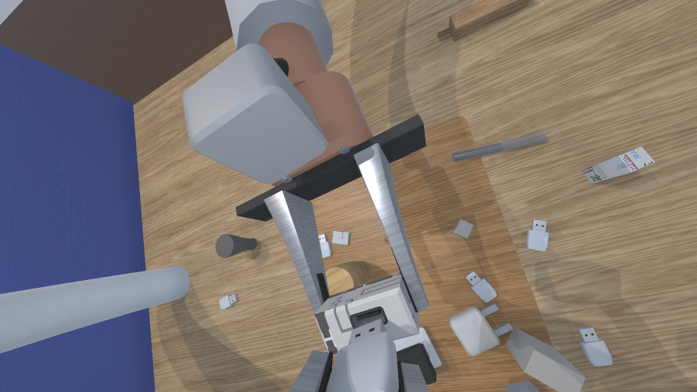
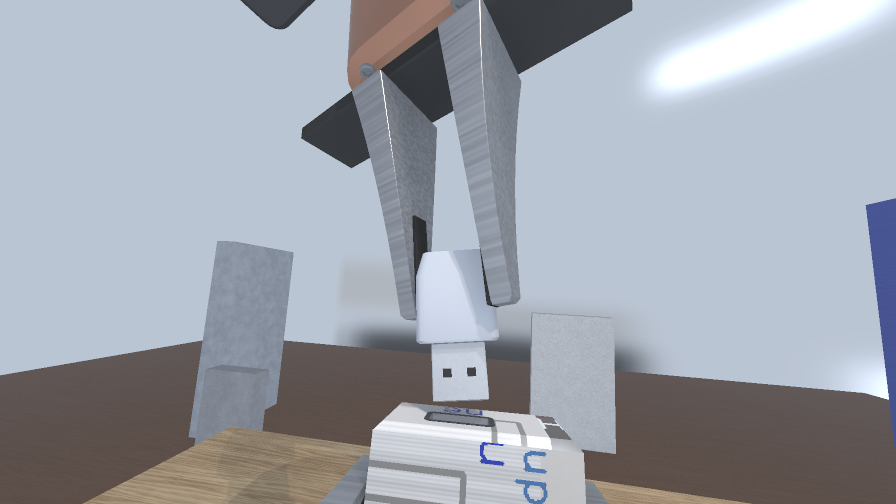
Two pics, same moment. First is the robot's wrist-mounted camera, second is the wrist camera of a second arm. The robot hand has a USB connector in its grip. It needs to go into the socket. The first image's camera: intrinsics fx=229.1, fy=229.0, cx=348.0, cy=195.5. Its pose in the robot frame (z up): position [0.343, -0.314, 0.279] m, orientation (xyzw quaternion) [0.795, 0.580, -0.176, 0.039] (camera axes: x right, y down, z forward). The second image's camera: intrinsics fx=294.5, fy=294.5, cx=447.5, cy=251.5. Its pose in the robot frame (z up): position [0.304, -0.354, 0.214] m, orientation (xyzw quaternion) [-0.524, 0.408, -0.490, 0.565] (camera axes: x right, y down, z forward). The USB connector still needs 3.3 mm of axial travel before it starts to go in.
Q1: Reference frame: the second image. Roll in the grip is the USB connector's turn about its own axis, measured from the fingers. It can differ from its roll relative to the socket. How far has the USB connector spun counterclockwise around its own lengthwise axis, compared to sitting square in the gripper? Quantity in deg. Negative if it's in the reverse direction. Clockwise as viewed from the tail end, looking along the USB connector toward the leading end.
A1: 29

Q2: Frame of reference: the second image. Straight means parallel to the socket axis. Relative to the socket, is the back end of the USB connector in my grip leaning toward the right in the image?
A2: No

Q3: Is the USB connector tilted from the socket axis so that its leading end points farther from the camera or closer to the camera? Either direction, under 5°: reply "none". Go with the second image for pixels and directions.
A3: none

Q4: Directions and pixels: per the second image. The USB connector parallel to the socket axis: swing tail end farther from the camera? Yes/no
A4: No

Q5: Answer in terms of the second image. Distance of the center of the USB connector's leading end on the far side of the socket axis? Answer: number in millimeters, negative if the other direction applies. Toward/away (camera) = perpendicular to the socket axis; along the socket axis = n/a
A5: 2.2
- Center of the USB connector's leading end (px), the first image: [368, 329]
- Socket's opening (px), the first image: [368, 319]
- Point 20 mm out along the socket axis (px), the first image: [355, 352]
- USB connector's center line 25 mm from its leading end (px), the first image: [362, 382]
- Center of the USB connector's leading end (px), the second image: [461, 399]
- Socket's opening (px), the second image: [459, 418]
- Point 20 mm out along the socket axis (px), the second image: [464, 320]
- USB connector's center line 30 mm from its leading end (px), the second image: [453, 266]
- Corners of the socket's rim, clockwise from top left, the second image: [432, 412], [488, 418], [489, 425], [428, 419]
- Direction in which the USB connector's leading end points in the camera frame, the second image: [0.05, 0.95, -0.30]
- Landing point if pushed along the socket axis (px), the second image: [460, 416]
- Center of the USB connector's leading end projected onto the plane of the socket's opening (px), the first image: [370, 325]

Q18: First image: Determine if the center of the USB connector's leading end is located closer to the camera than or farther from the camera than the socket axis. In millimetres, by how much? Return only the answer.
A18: Farther, 1.6 mm

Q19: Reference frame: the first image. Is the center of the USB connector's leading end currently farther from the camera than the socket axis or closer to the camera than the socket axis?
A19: Farther

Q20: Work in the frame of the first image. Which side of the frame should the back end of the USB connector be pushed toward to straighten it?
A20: Left

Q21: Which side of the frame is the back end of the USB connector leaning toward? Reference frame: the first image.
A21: Right

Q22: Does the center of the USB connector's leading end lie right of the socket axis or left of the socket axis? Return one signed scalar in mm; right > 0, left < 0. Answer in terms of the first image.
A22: 1.5

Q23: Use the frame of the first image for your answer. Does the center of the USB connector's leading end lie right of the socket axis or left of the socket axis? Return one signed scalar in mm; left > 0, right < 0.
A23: -1.5
